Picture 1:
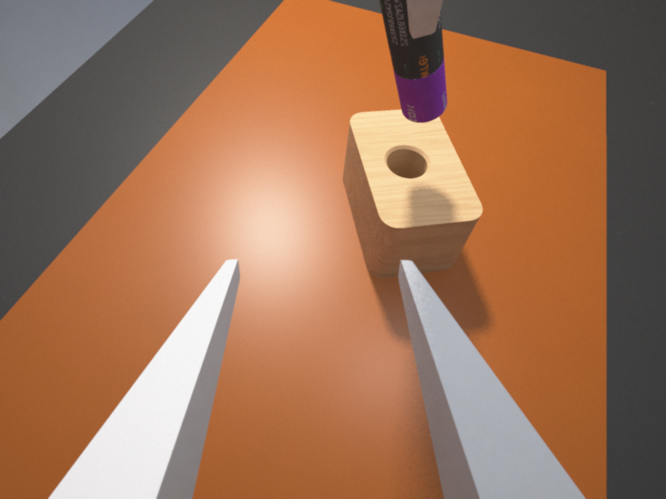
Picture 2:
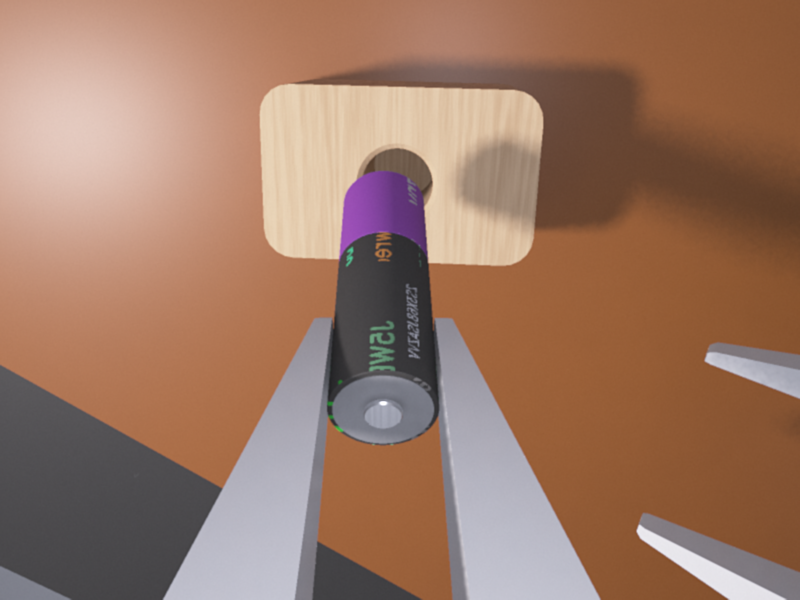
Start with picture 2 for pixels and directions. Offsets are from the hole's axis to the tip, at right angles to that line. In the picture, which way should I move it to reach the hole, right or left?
right
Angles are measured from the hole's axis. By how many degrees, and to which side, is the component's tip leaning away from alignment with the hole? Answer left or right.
4 degrees, left
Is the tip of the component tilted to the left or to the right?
The tip is tilted to the left.
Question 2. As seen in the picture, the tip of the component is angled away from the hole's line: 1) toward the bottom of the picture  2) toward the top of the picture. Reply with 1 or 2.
2
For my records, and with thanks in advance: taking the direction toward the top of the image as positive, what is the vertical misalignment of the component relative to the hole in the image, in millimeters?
+0.6 mm
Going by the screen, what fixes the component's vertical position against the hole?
Bring it lower
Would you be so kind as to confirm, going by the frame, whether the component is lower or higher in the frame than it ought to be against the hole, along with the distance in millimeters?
Higher, 0.6 mm
